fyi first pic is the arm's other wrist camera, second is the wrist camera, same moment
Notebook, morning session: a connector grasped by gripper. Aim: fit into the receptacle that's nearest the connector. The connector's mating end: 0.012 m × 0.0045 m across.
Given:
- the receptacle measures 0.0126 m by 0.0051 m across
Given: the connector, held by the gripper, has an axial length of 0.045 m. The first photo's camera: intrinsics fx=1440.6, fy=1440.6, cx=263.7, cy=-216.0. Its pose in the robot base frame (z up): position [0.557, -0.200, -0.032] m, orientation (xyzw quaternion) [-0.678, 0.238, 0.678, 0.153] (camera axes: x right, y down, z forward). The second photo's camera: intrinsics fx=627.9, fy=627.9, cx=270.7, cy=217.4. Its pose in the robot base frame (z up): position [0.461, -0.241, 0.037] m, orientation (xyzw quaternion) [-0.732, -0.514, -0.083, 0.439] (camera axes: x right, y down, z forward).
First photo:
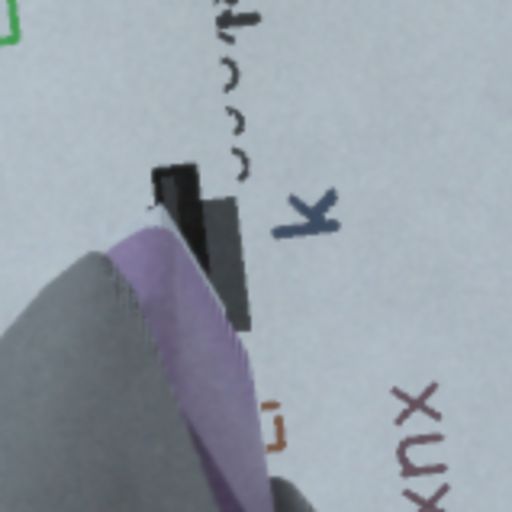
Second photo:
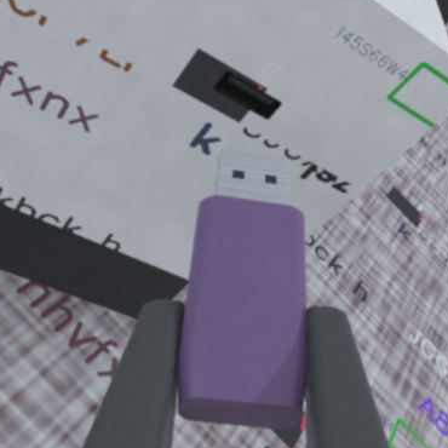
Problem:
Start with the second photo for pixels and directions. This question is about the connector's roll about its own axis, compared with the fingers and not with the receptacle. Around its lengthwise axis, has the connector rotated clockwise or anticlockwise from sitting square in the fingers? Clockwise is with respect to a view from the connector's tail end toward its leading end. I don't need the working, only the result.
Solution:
Clockwise

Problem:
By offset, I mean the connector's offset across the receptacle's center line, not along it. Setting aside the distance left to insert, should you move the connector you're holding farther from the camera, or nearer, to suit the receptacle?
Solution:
Nearer

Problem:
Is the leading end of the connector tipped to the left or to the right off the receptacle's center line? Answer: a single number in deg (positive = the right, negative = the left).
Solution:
0.4

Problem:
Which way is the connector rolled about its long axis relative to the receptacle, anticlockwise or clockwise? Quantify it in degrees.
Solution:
Anticlockwise, 24.0 deg

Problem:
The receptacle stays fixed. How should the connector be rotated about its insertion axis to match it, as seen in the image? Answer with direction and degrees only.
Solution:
clockwise 24.0 degrees

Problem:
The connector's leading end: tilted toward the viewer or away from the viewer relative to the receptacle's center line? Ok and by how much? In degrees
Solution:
Toward, 2.3 deg

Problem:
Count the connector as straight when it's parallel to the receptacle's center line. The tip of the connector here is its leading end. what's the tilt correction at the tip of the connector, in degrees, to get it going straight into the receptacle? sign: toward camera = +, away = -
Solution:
-2.3°
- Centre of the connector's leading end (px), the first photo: [173, 267]
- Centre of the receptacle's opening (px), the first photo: [180, 222]
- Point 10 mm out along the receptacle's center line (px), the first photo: [178, 256]
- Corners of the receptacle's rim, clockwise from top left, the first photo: [150, 167], [197, 161], [211, 276], [163, 282]
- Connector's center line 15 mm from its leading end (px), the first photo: [175, 330]
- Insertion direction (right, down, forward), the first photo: [-0.04, -0.04, 1.00]
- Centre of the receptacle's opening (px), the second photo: [248, 96]
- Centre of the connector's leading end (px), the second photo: [253, 162]
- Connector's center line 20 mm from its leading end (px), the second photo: [248, 255]
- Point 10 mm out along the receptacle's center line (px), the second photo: [246, 129]
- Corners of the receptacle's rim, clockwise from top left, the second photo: [226, 70], [283, 103], [267, 120], [212, 89]
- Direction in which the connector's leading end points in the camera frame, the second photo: [0.02, -0.75, 0.66]
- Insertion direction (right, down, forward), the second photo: [0.01, -0.73, 0.69]
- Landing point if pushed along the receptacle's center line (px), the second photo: [256, 99]
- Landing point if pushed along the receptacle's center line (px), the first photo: [177, 206]
